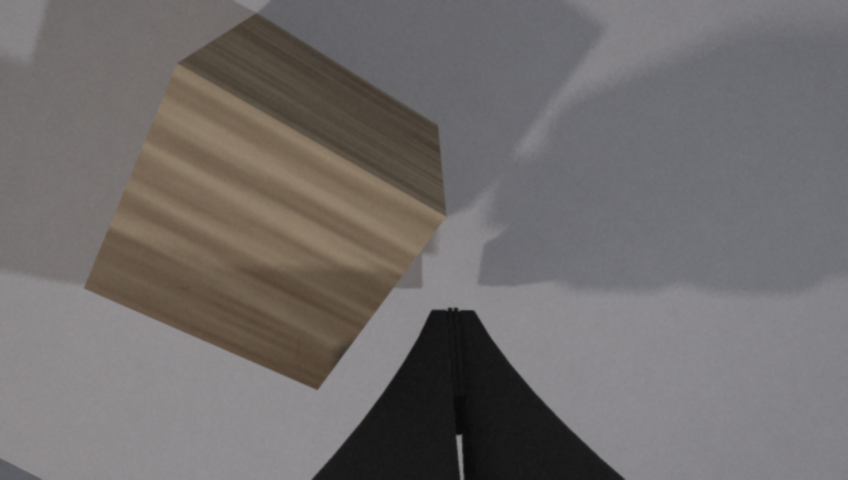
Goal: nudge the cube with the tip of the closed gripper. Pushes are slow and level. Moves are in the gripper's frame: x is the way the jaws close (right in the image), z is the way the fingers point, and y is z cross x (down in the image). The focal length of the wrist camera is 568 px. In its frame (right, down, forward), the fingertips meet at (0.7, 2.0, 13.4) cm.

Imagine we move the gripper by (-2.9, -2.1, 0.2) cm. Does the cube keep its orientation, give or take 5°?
No
